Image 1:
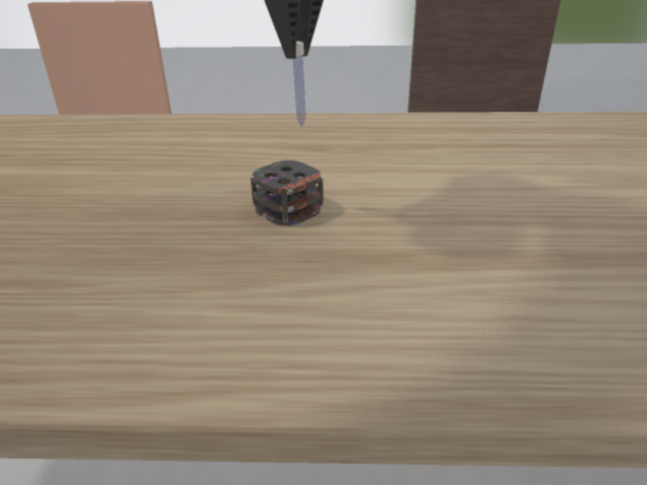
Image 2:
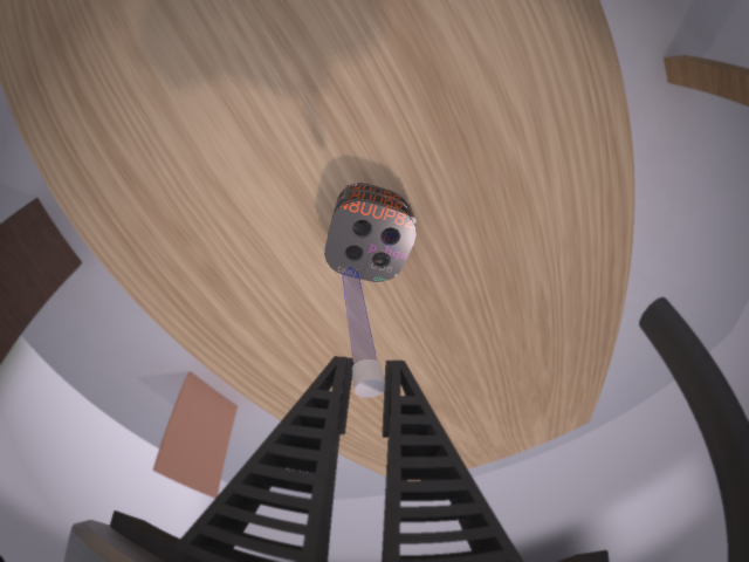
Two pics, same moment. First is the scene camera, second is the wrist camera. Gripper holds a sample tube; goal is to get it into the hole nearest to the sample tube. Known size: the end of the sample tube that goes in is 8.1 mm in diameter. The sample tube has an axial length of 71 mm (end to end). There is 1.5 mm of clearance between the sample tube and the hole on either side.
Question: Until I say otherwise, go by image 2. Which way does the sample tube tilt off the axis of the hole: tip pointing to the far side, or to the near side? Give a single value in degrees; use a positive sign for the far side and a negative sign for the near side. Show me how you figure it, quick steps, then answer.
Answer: If it were straight, the sample tube would be seen about 35° from end-on
It's seen about 31° from end-on
Its back end leans 35 - 31 = 4° to the near side, so its tip points to the far side
Final answer: 4
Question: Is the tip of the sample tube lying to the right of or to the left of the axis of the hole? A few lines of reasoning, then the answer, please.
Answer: Tip at (349, 268), hole at (362, 228)
Gap along the axis ≈ 43.8 mm
Pushed straight in, it lands at (352, 228)
Its miss has a component of 9.6 px left
Scale that way ≈ 1.61 px/mm
Offset = 9.6 / 1.61 = 6.0 mm
Final answer: left
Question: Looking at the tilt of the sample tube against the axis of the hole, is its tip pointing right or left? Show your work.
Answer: Tip at (349, 268)
50 mm back along its center line: (361, 340)
If it were straight, that would be at (344, 346)
The difference has a component of 16.7 px right
At about 2.78 px/mm, that's 16.7 / 2.78 = 6.0 mm
Its back end leans asin(6.0 / 50) = 7° that way, so its tip points left
Final answer: left
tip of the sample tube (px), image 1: (301, 126)
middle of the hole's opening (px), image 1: (299, 174)
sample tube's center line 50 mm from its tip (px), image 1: (298, 70)
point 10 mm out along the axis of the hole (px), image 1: (299, 164)
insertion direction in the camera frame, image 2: [-0.04, -0.59, 0.81]
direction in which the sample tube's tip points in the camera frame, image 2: [-0.17, -0.54, 0.83]
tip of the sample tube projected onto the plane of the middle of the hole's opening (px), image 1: (303, 172)
